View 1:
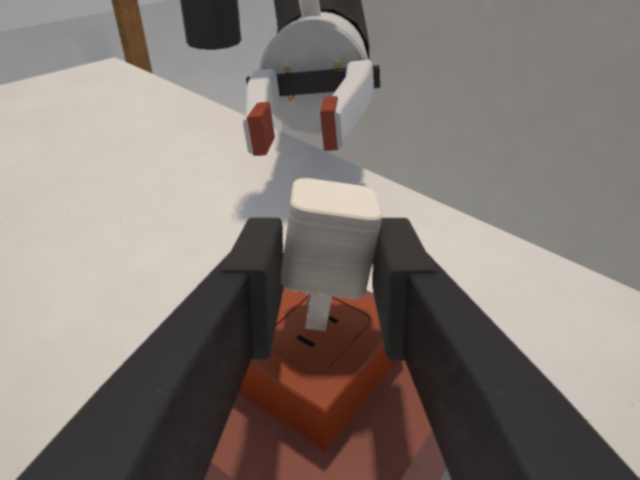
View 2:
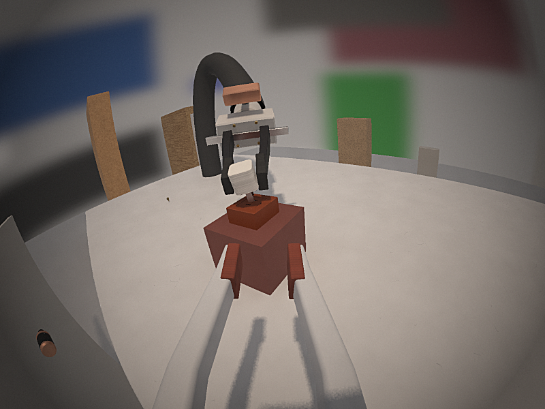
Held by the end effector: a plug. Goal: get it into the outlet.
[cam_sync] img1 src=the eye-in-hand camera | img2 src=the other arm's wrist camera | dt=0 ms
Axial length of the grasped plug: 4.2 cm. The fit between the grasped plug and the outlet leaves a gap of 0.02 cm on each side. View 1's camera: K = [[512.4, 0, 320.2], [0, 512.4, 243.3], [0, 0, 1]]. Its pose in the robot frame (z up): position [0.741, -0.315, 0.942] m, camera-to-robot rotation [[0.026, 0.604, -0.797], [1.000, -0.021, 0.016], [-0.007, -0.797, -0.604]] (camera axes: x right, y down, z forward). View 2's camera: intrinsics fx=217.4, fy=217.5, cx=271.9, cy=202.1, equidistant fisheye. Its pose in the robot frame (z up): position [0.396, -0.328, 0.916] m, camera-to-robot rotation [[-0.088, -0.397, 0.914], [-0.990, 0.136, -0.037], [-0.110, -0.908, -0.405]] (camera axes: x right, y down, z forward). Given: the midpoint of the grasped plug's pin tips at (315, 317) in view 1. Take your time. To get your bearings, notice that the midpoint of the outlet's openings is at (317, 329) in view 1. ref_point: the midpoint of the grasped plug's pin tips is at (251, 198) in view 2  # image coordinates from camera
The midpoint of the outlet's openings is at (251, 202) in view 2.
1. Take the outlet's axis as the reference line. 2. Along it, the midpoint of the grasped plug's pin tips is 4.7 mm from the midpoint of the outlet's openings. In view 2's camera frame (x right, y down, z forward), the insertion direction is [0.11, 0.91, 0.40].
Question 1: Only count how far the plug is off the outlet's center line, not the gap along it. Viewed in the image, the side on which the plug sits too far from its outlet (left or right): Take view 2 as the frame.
Right

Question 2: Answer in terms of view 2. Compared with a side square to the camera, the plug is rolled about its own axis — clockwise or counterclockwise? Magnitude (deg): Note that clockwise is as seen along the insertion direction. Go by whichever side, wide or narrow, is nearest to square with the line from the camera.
Unclear from this view: probably between 21° clockwise and 17° counterclockwise. I'd look again from closer, or from another side.

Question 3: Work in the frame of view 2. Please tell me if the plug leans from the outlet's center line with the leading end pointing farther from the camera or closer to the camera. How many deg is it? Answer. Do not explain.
Farther, 11°

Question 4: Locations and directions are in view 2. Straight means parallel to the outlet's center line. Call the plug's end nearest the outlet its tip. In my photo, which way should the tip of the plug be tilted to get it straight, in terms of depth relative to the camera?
Toward the camera

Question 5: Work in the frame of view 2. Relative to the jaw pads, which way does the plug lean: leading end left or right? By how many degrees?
Right, 9°

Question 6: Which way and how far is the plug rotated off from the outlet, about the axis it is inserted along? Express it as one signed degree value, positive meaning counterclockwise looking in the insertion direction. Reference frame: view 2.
+36°

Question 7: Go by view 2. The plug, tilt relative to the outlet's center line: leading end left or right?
Right

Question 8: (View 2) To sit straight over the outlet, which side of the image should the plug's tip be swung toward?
Left

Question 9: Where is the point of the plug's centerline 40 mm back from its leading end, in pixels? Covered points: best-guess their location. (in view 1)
(335, 202)

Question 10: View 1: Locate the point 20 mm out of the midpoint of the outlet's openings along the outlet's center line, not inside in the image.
(317, 283)

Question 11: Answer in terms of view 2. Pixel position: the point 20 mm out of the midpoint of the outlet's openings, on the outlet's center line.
(249, 185)

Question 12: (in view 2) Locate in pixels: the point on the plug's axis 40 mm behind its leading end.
(240, 168)

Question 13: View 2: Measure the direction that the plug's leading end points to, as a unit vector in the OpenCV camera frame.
[0.25, 0.78, 0.58]

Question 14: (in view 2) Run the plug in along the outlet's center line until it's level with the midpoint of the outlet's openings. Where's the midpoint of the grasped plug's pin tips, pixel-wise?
(252, 202)

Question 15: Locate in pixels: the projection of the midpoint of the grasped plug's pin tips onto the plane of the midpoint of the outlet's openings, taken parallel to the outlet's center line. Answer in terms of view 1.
(315, 328)

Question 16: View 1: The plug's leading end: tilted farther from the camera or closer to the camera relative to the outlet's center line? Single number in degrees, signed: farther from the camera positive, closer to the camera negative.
-12

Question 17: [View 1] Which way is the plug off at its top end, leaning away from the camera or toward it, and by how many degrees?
Away from the camera, 12°

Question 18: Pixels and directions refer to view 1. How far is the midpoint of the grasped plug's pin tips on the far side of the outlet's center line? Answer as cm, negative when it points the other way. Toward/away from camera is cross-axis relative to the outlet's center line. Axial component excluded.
0.1
